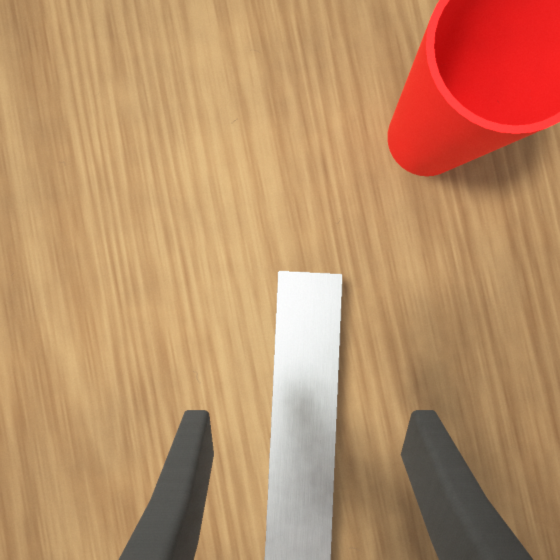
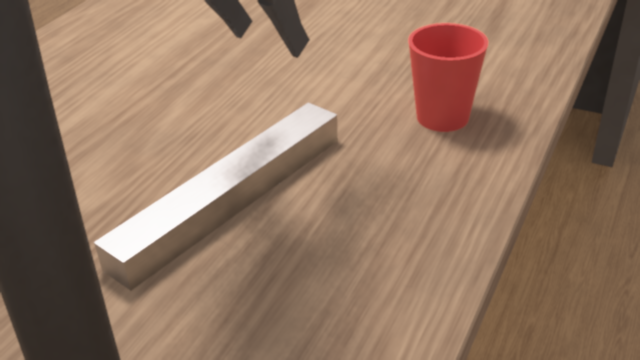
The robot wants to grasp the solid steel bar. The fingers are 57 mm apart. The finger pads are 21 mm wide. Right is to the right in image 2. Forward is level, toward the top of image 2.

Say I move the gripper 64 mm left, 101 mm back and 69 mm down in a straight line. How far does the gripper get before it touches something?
All the way
